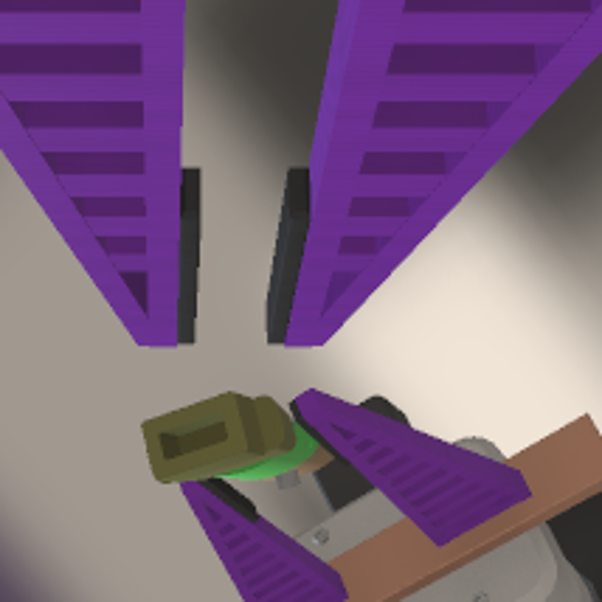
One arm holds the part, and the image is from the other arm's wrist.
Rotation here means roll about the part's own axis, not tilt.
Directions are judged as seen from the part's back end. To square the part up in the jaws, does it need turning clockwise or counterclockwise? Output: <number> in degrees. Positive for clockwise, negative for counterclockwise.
14

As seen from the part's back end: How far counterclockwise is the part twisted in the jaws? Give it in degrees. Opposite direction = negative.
14

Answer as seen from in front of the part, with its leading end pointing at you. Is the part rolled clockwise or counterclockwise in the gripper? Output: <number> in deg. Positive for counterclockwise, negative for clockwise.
-14
